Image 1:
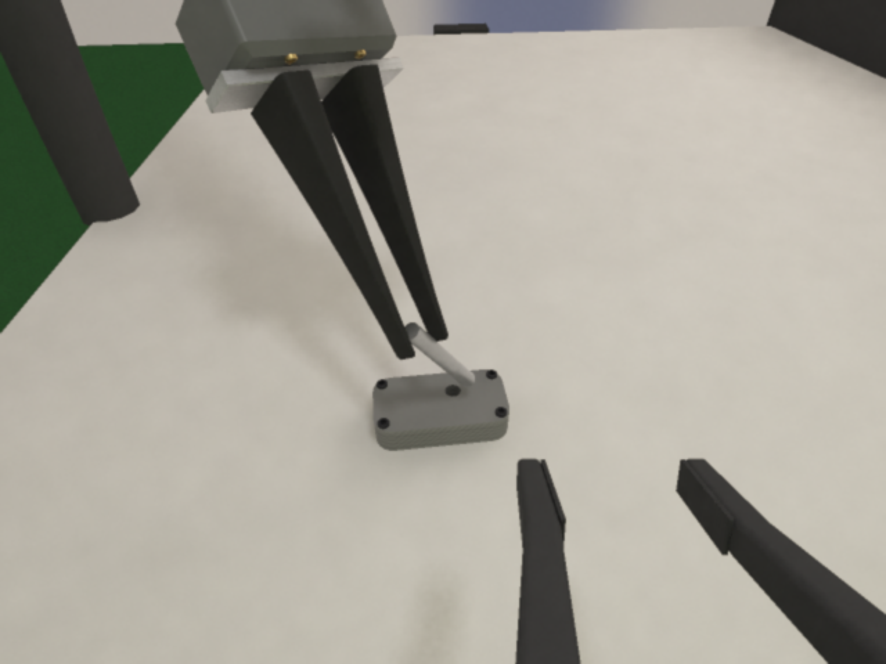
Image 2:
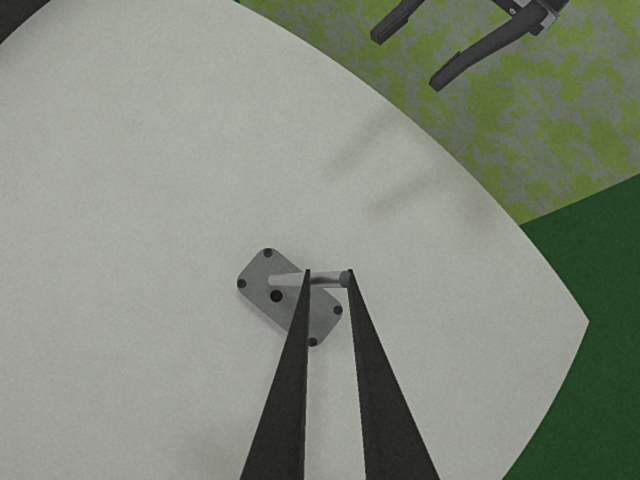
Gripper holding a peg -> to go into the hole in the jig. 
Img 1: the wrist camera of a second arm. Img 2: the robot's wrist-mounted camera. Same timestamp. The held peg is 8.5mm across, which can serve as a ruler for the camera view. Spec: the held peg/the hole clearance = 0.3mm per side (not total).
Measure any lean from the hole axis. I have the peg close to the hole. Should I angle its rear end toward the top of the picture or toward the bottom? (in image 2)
Top
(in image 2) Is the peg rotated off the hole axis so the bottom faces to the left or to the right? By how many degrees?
32 degrees left
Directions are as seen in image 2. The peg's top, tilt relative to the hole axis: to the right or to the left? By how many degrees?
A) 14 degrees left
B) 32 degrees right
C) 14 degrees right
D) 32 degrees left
B
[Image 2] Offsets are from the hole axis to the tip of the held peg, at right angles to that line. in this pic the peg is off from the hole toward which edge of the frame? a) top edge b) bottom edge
a
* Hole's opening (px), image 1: [452, 390]
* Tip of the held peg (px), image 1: [467, 379]
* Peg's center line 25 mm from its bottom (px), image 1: [448, 363]
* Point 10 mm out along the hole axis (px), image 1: [452, 378]
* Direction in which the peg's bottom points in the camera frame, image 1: [0.43, 0.40, 0.81]
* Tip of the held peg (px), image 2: [273, 280]
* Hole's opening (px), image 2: [276, 296]
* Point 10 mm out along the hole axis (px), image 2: [276, 295]
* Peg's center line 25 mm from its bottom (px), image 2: [296, 280]
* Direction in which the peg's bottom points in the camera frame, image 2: [-0.65, 0.11, 0.76]
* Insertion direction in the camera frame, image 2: [-0.14, 0.22, 0.97]
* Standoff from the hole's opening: 14.9 mm
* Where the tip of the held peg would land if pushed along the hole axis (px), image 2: [274, 282]
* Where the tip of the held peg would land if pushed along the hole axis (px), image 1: [467, 397]
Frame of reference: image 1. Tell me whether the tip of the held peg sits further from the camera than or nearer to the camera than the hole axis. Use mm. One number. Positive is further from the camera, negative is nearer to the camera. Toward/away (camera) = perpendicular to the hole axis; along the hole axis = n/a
-5.3
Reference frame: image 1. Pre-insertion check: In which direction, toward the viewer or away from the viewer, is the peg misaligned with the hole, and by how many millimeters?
Toward the viewer, 5.3 mm
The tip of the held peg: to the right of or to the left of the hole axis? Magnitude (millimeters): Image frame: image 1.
8.2 mm right
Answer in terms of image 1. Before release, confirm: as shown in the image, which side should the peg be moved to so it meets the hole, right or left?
Left
